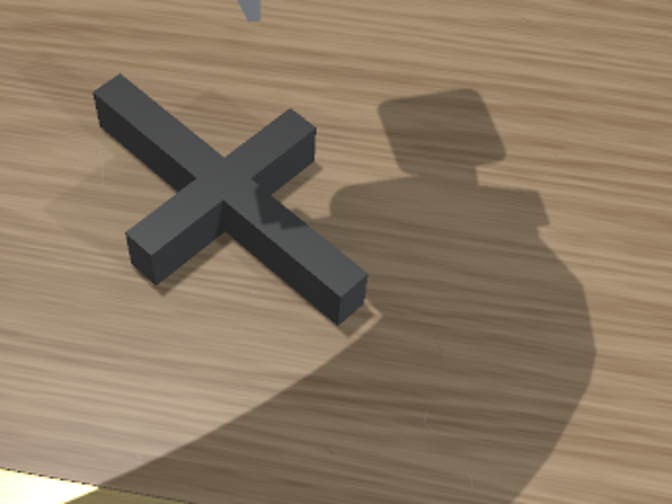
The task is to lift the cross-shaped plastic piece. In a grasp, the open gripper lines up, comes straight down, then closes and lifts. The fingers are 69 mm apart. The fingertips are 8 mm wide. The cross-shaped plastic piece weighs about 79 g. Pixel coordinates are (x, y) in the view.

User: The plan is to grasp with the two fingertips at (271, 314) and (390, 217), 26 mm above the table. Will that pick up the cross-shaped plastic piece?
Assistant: No.
